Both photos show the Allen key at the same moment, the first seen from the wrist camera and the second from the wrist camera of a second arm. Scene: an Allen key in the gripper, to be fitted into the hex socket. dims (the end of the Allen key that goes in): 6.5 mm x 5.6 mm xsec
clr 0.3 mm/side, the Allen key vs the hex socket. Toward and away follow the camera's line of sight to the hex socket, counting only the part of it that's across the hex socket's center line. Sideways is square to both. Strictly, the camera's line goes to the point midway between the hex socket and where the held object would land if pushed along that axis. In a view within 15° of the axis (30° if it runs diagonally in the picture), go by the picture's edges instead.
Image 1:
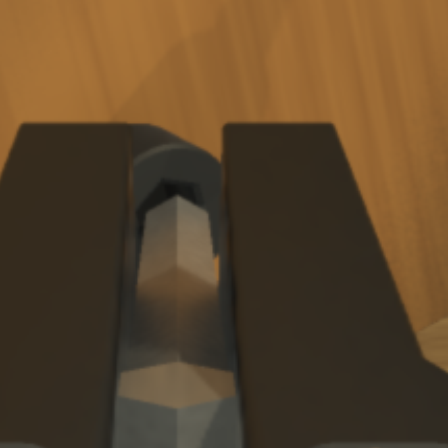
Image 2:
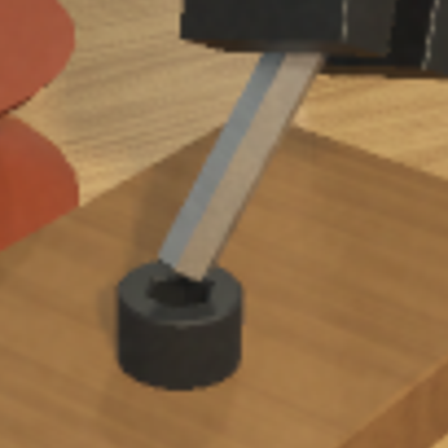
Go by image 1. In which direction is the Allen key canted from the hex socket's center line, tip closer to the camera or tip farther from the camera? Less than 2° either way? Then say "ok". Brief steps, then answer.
Tip at (177,229)
30 mm back along its center line: (177,328)
If it were straight, that would be at (372,360)
The difference has a component of 148.6 px closer to the camera
At about 11.5 px/mm, that's 148.6 / 11.5 = 12.9 mm
Its rear end leans asin(12.9 / 30) = 25° that way, so its tip points farther from the camera
Answer: Farther

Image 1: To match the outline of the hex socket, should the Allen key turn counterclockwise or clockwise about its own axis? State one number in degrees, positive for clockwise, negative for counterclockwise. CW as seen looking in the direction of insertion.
-16

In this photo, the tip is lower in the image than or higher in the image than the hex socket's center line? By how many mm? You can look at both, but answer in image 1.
0.6 mm lower

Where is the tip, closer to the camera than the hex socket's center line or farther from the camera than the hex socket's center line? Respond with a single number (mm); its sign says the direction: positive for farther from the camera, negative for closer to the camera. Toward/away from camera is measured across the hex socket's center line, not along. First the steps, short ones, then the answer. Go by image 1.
Image 1: tip at (177,229), hex socket at (171,217)
Image 2: tip at (182,268), hex socket at (179,289)
Let g be the gap along the axis, d the offset away from image 1's camera, and s the offset downward in image 1
s ≈ 0.6 mm
In image 1 it looks 1.0 mm out along the axis: 0.53 g + 0.84 d = 1.0
In image 2 it looks 2.2 mm out along the axis: 0.86 g + 0.01 d + 0.52 s = 2.2
Solving: g = 2.2 mm, d = -0.2 mm
Answer: -0.2

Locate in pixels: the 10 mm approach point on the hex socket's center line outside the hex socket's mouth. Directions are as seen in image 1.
(223,251)

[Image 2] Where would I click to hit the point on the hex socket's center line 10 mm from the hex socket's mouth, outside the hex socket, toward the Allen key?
(180,209)

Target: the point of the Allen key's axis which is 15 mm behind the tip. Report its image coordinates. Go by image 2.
(244,150)

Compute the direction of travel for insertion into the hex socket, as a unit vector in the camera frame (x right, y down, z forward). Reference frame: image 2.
[0.00, 0.81, 0.58]

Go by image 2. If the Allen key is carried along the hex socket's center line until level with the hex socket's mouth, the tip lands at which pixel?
(182,286)

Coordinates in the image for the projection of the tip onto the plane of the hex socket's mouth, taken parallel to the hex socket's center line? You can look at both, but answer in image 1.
(166,221)

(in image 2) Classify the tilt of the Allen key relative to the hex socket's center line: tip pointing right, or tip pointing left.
Left

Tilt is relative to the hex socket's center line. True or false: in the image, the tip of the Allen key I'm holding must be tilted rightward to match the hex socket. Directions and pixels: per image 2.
True
